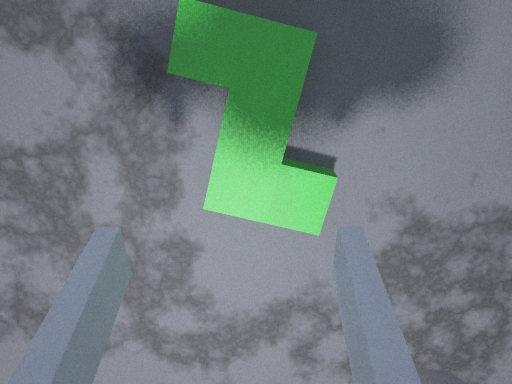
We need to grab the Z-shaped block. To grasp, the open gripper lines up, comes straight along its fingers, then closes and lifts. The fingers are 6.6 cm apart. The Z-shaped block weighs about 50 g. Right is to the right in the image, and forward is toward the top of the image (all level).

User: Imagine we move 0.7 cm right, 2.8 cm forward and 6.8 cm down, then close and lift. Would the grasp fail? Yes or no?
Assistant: No

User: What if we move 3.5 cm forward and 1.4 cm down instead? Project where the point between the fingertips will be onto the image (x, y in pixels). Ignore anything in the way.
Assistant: (230, 133)

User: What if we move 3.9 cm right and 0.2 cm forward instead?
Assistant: (353, 246)

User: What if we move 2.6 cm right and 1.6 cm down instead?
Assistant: (306, 229)
